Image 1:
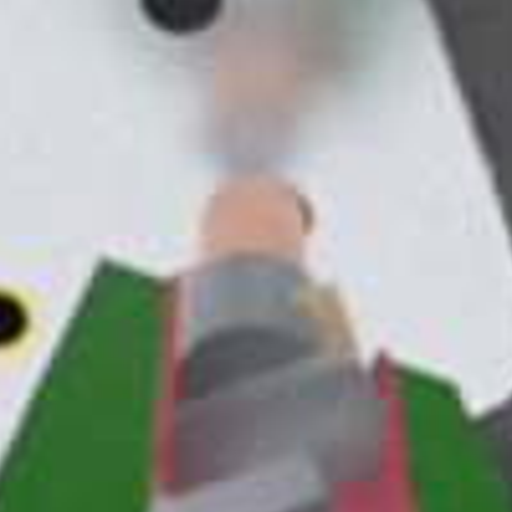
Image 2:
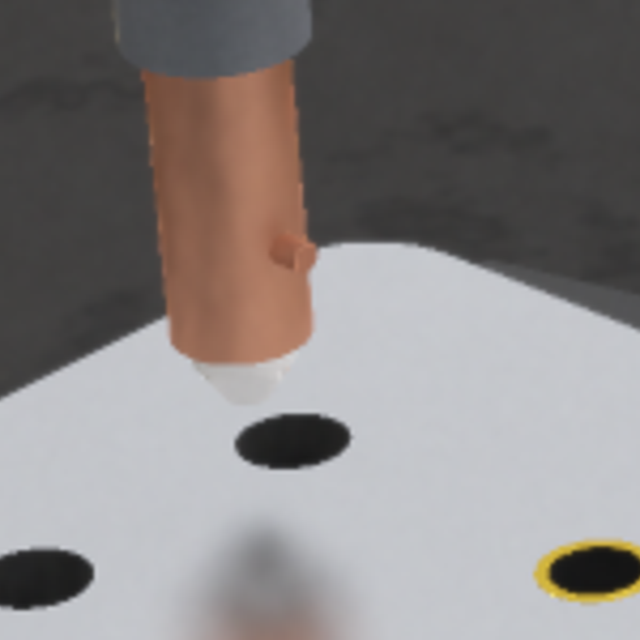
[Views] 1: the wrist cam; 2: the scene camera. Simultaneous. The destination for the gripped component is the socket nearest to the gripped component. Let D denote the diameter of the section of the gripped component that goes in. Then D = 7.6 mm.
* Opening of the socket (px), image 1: (272, 220)
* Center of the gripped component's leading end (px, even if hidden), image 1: (252, 204)
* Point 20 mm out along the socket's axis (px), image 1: (274, 294)
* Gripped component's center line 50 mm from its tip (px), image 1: (251, 424)
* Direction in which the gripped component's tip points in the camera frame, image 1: [0.00, -0.42, 0.91]
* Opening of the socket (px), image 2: (292, 441)
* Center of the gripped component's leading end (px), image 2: (247, 395)
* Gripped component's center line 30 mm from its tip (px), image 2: (214, 34)
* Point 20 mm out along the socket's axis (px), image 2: (272, 207)
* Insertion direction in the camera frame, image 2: [-0.02, 0.88, 0.48]
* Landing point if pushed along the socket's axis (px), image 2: (254, 466)
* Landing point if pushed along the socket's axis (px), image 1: (252, 184)

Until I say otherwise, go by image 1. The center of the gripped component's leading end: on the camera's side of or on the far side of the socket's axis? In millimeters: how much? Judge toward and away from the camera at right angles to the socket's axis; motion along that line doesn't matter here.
Camera's side, 4.0 mm

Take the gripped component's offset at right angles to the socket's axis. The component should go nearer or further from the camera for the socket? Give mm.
Further, 4.0 mm.
